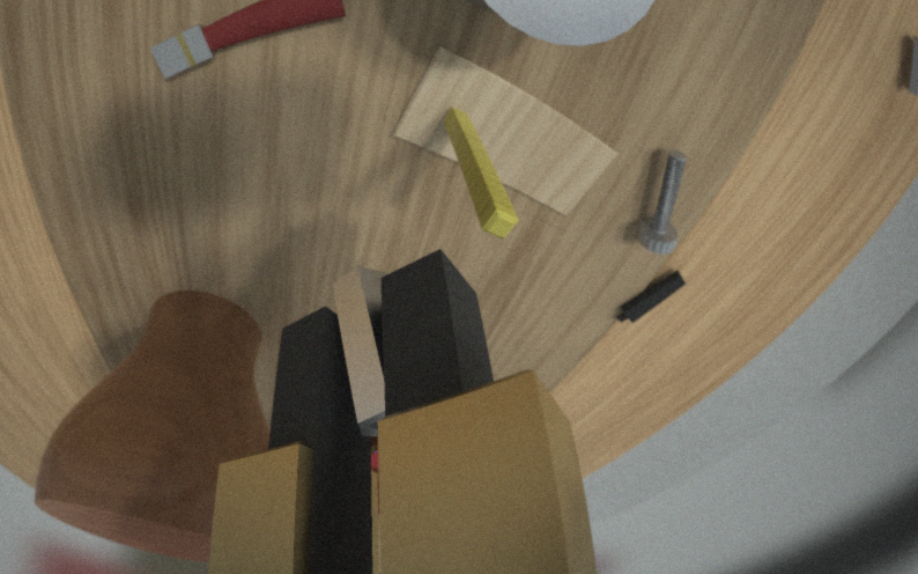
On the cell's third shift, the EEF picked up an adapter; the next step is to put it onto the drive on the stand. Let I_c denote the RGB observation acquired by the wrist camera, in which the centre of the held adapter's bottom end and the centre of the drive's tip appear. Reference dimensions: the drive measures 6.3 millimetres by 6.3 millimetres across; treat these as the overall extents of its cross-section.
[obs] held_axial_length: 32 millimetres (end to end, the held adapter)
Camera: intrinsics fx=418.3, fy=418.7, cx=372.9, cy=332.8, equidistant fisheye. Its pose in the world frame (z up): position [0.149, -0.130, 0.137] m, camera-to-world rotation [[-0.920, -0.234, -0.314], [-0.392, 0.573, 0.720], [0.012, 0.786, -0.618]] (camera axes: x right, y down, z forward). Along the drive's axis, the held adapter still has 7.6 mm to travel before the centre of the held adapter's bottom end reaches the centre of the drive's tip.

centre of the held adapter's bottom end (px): (361, 287)
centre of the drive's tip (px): (501, 227)
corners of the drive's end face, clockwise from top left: (498, 214), (517, 223), (504, 239), (485, 231)
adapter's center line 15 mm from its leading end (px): (374, 344)
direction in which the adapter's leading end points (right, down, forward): [-0.19, -0.81, 0.56]
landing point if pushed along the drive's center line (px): (361, 263)
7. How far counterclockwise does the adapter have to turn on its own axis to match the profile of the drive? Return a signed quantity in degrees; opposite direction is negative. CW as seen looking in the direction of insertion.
31
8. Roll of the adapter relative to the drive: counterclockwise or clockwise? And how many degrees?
31° clockwise
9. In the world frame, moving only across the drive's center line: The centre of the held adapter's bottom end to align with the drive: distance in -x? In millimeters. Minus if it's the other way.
24
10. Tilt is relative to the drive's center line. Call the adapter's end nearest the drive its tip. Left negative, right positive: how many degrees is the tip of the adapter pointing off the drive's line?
-9°
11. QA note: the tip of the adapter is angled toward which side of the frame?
Left
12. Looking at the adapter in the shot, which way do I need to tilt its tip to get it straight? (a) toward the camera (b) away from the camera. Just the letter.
b
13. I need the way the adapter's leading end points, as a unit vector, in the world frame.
[0.19, 0.01, -0.98]
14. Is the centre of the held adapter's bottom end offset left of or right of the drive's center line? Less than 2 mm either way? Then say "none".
left
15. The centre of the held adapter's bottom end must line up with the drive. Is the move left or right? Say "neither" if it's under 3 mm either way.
right
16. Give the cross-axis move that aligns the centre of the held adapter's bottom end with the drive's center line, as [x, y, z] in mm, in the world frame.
[-23.8, -22.1, 0.0]
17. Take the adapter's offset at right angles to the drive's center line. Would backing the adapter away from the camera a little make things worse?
Yes
